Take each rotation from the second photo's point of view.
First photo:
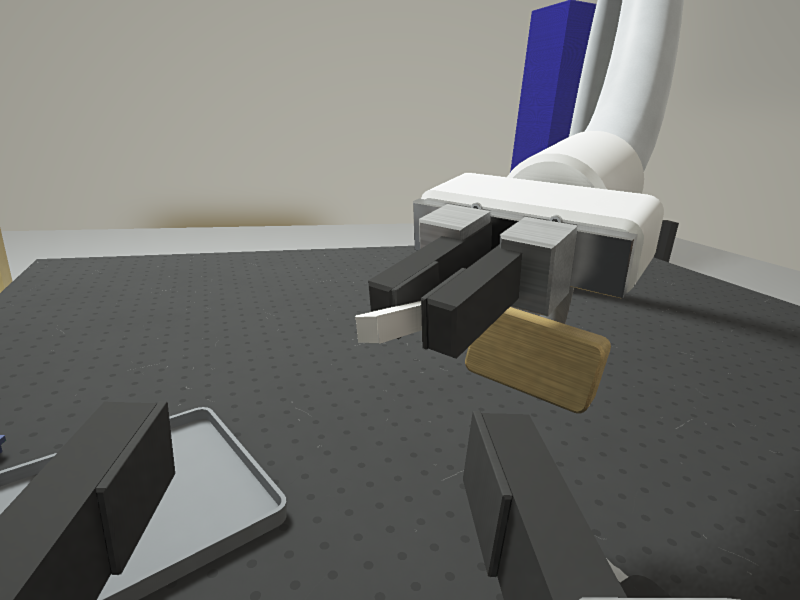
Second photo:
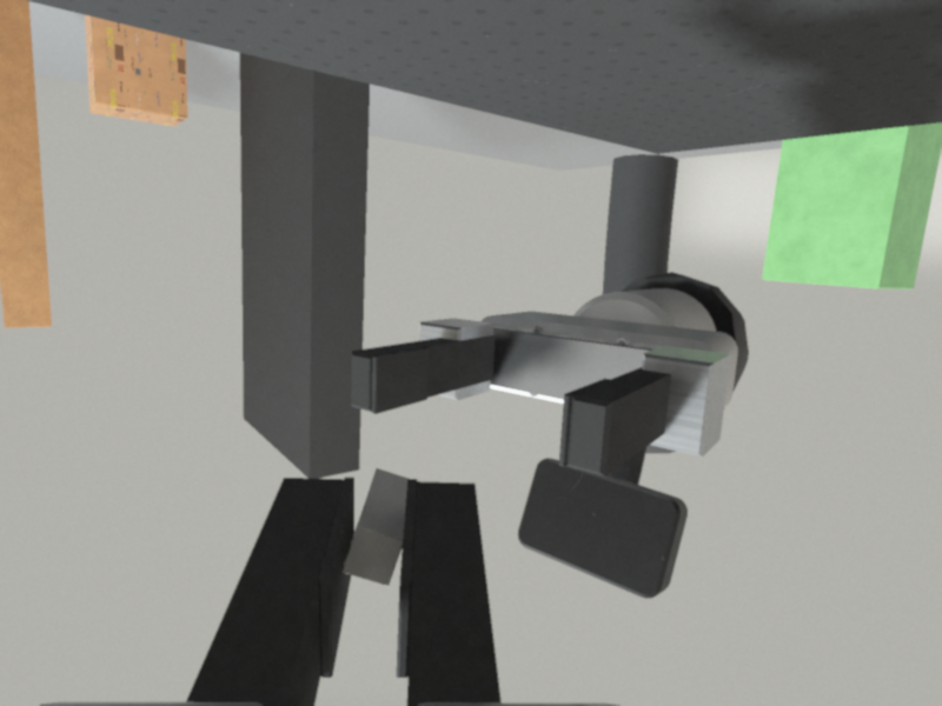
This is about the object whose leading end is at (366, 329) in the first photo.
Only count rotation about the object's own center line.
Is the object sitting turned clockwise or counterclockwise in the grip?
Clockwise
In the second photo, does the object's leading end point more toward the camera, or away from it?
Away
